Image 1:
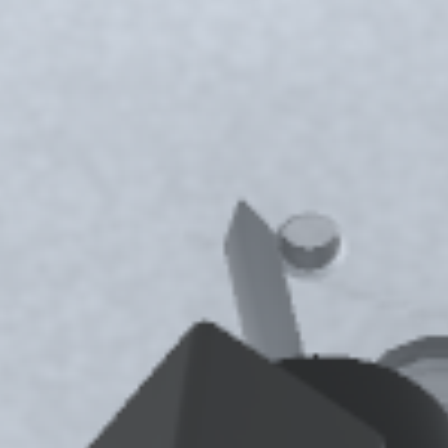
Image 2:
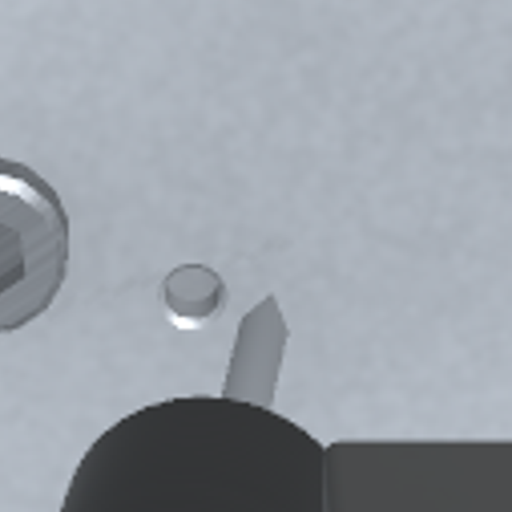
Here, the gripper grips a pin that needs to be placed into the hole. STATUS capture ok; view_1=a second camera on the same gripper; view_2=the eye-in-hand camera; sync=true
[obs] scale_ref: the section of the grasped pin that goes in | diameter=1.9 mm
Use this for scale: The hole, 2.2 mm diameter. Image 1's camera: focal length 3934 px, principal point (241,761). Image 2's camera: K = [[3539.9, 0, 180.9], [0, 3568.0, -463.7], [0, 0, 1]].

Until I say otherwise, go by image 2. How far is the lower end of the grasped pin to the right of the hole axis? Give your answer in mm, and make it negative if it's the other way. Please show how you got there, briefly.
Tip at (271,298), hole at (192,296)
Gap along the axis ≈ 0.2 mm
Pushed straight in, it lands at (271,296)
Its miss has a component of 78.4 px to the right
Scale that way ≈ 24.81 px/mm
Offset = 78.4 / 24.81 = 3.2 mm
Final answer: +3.2

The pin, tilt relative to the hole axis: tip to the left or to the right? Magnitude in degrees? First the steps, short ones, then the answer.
Tip at (271,298)
10 mm back along its center line: (242,418)
If it were straight, that would be at (277,413)
The difference has a component of 35.8 px to the left
At about 26.65 px/mm, that's 35.8 / 26.65 = 1.3 mm
Its rear end leans asin(1.3 / 10) = 7° that way, so its tip points to the right
Final answer: right, 7 deg
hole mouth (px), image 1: (309,247)
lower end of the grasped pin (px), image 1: (241,203)
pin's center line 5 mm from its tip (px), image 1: (257,275)
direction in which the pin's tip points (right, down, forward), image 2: [0.13, -0.24, 0.96]
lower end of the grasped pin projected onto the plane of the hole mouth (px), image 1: (241,201)

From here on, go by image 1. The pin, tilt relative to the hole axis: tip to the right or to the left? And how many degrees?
left, 7 deg

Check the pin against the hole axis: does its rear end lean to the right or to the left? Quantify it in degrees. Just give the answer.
right, 7 deg
